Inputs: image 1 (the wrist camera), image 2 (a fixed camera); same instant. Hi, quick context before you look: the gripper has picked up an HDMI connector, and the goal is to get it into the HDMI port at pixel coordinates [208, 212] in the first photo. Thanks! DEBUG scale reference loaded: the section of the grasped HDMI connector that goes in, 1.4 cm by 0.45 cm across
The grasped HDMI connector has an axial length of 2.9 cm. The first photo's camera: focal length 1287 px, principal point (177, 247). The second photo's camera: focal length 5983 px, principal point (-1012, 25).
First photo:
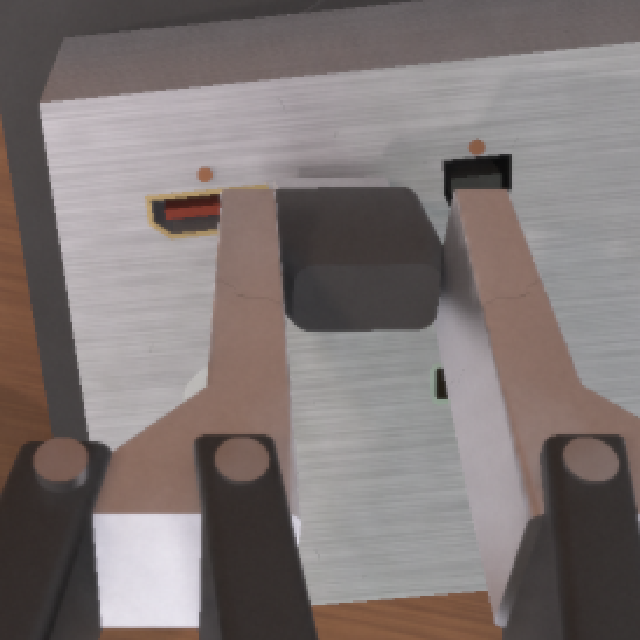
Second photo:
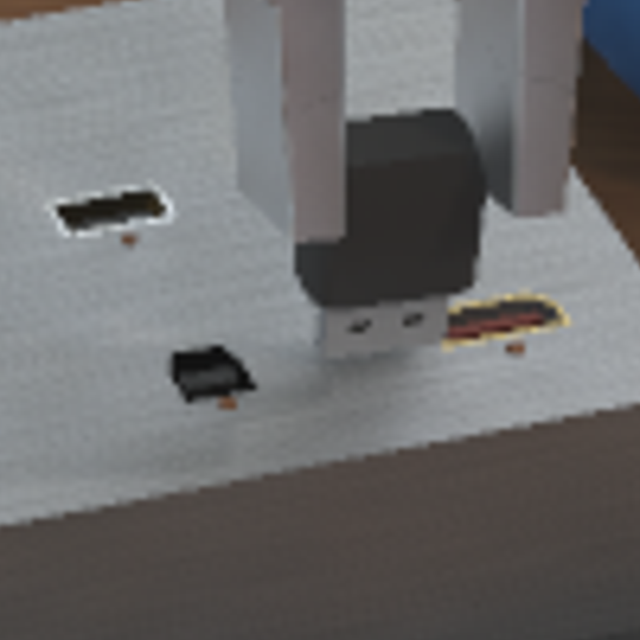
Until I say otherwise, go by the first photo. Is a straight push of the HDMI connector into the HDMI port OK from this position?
Not yet. Swing the HDMI connector's back end 4 deg towards the camera, pivoting on its tip. Twist it 6 deg counterclockwise, as seen from its back end. Move the HDMI connector 15 mm left. Then guide it straight in.
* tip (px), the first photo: (328, 193)
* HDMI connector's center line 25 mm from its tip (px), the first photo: (360, 282)
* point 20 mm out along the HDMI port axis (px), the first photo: (212, 273)
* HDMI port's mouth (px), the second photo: (495, 318)
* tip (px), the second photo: (376, 340)
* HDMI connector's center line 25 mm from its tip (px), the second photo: (396, 163)
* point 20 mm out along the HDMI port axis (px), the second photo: (523, 184)
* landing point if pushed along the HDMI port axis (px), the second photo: (374, 353)
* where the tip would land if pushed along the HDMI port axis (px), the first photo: (327, 188)
